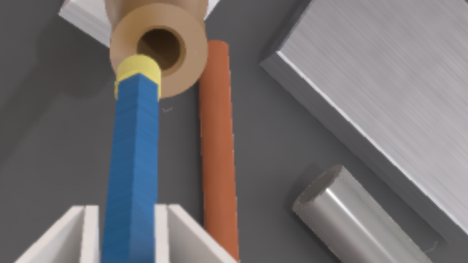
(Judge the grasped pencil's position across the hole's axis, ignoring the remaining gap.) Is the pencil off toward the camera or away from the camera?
away from the camera

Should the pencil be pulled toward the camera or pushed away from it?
pulled

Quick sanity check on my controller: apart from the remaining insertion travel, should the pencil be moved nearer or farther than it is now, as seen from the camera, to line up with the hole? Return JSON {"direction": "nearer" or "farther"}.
{"direction": "nearer"}

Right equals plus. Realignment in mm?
4 mm

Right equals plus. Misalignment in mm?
-4 mm

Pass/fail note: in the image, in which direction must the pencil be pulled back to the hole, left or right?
Right
